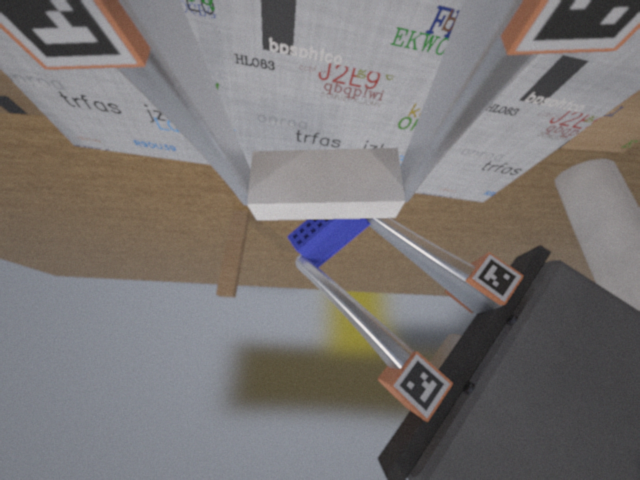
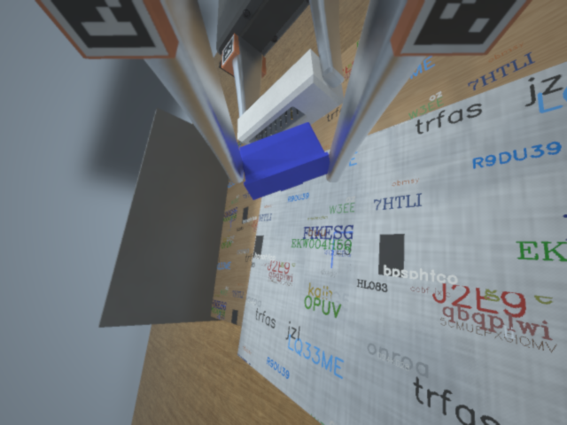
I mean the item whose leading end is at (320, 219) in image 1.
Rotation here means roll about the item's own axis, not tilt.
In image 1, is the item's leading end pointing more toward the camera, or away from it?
toward
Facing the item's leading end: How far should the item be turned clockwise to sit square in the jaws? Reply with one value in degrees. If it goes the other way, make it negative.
-14.0
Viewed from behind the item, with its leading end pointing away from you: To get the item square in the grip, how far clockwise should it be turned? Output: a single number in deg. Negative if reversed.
14.0
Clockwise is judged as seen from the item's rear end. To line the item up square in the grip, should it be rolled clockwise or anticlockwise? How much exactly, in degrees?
14.0 degrees clockwise
